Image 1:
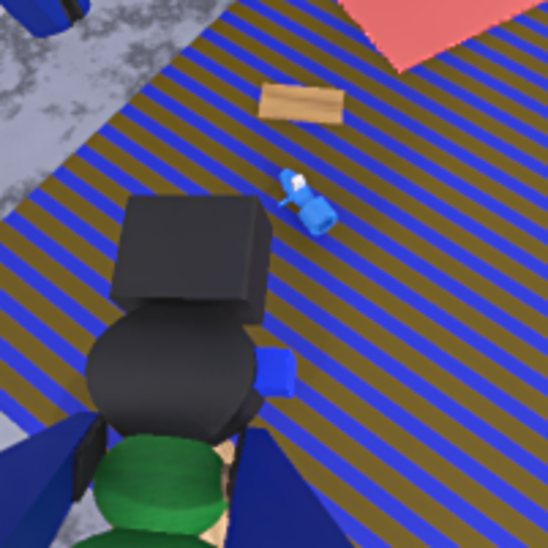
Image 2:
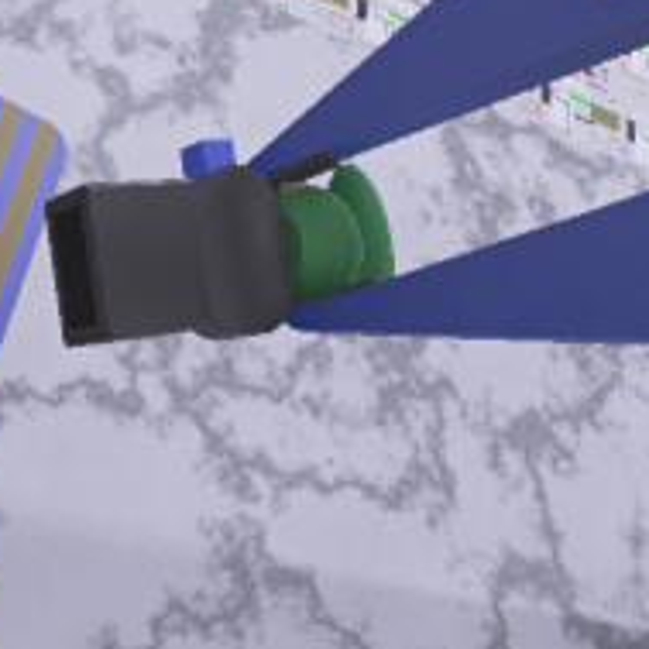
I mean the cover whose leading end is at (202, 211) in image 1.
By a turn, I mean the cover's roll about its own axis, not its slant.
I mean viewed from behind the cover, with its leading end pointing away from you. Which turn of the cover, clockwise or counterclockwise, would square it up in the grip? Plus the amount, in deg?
Clockwise, 12.0 degrees
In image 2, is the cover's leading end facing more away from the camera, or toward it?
Toward
